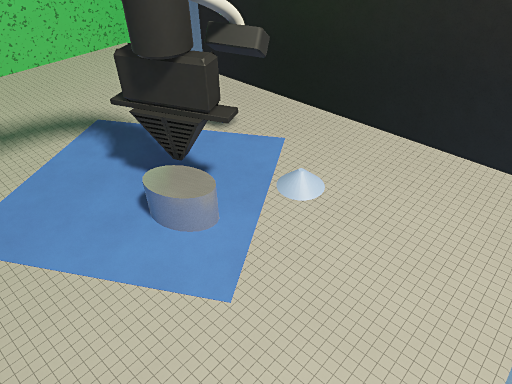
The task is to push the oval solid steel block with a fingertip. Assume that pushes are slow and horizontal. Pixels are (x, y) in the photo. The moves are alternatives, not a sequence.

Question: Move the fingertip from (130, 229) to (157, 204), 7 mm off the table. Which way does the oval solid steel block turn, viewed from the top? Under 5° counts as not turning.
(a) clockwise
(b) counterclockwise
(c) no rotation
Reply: a

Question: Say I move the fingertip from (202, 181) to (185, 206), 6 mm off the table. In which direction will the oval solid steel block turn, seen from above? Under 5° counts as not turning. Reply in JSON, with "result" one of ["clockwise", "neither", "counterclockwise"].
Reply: {"result": "neither"}

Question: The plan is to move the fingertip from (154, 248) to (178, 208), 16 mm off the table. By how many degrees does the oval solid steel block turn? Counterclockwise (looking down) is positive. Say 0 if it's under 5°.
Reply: 0

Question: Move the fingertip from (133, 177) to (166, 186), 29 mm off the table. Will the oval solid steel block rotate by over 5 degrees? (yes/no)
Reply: no

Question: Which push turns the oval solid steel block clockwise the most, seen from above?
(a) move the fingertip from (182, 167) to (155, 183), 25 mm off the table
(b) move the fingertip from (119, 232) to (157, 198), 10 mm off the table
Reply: (b)
